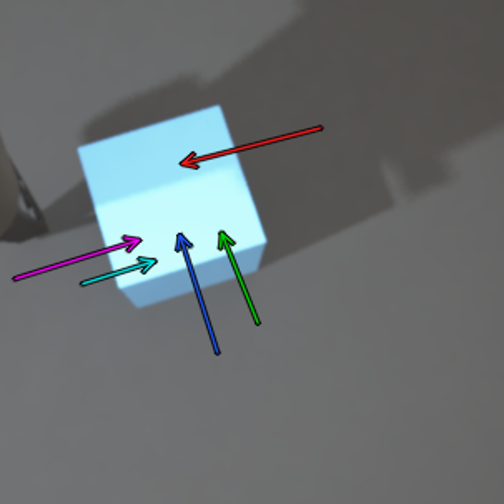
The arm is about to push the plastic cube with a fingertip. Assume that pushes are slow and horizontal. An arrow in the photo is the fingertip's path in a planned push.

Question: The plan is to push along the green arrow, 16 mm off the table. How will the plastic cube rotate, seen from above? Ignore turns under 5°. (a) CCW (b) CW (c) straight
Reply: a
